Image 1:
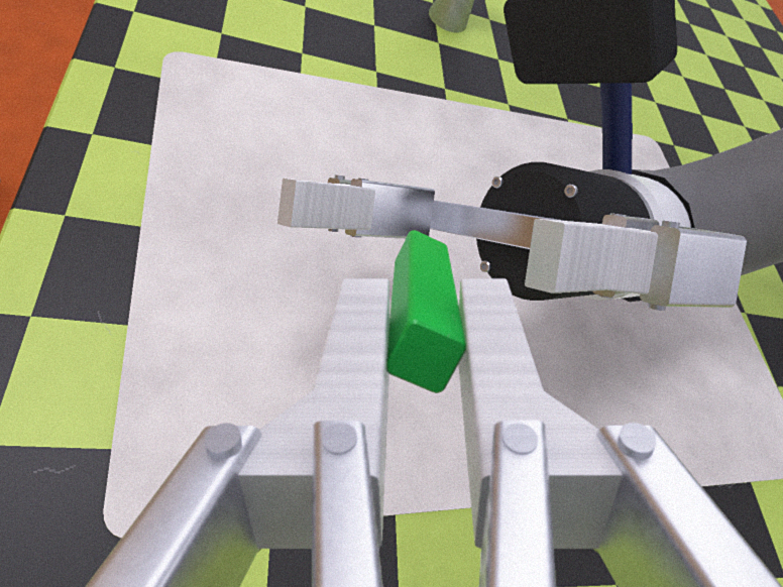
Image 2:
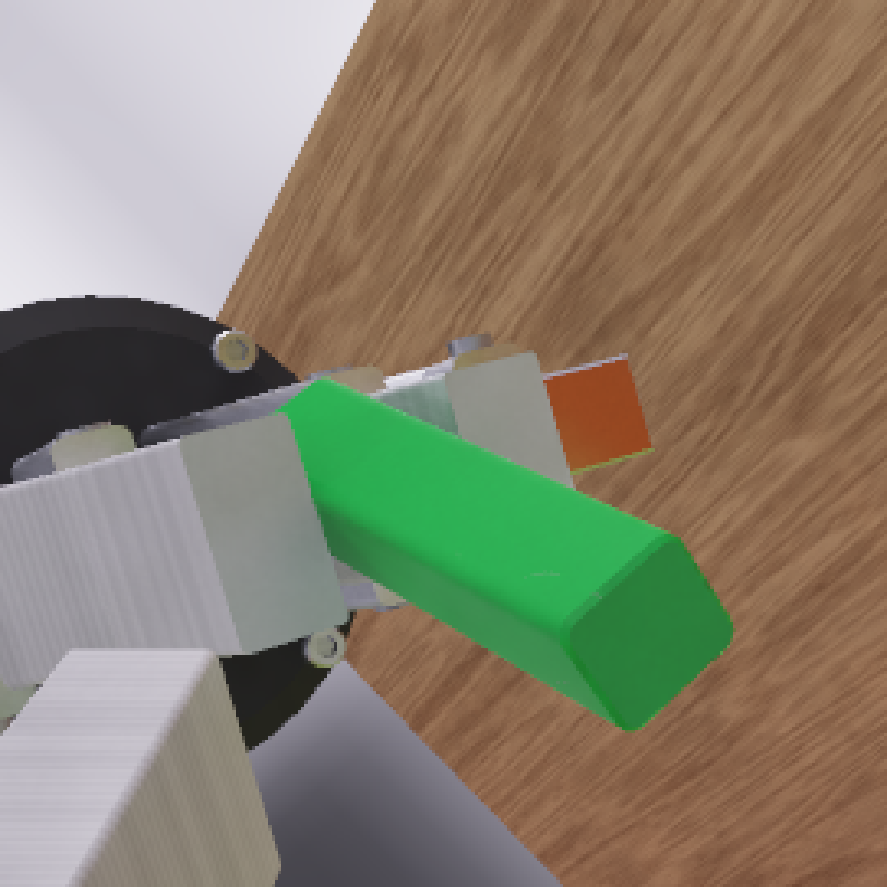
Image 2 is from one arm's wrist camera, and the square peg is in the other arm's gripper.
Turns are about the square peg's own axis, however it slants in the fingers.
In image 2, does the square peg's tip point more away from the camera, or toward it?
Toward

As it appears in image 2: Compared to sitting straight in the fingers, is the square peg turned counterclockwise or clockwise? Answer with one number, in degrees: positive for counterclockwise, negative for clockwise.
25

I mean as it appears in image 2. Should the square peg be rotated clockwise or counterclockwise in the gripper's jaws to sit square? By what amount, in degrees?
Clockwise, 25 degrees

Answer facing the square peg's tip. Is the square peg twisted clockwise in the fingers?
No
